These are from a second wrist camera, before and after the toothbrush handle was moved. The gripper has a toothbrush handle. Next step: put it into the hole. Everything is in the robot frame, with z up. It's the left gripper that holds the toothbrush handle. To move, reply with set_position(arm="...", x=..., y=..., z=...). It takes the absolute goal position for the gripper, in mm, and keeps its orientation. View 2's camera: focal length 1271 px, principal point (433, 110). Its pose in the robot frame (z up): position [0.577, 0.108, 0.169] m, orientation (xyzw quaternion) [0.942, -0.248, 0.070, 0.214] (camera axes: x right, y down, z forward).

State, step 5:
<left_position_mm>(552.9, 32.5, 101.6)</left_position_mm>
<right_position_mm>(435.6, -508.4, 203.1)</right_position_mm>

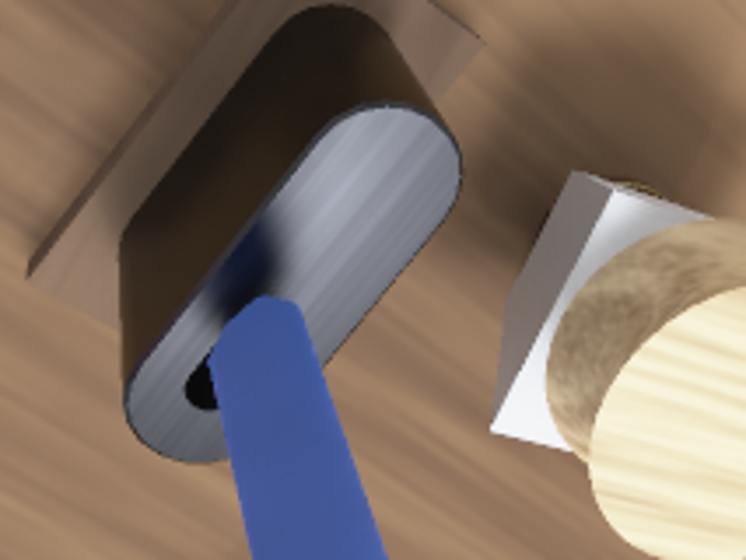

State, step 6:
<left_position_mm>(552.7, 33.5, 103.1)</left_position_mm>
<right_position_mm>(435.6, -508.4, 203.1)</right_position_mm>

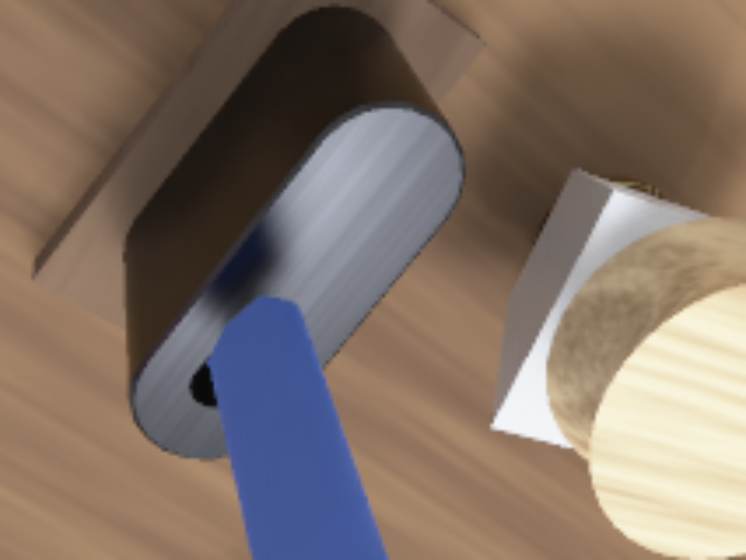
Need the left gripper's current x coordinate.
552.7 mm
